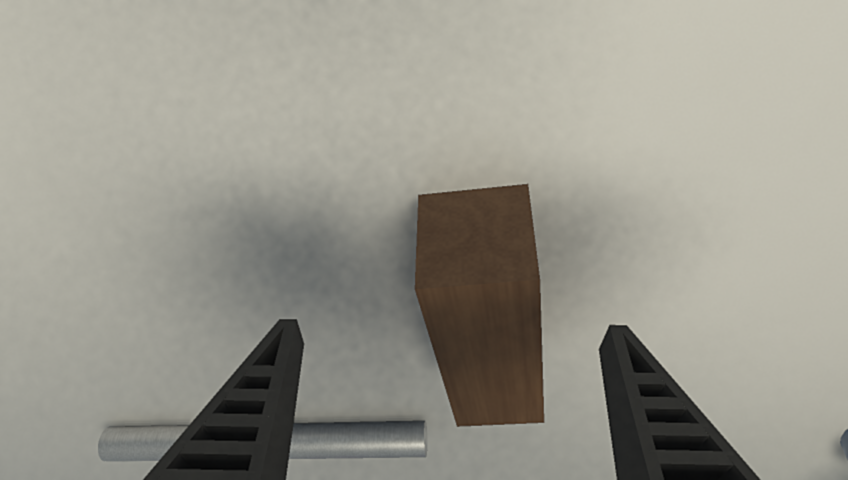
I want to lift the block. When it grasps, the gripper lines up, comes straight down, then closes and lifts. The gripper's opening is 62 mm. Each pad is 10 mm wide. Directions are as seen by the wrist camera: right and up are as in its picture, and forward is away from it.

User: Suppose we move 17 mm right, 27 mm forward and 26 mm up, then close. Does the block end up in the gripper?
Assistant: No.

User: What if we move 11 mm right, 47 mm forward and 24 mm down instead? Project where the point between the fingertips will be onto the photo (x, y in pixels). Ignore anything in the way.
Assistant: (482, 394)

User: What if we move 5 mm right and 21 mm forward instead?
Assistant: (466, 320)

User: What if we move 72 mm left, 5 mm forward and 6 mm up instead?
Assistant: (112, 303)

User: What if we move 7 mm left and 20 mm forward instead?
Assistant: (416, 321)
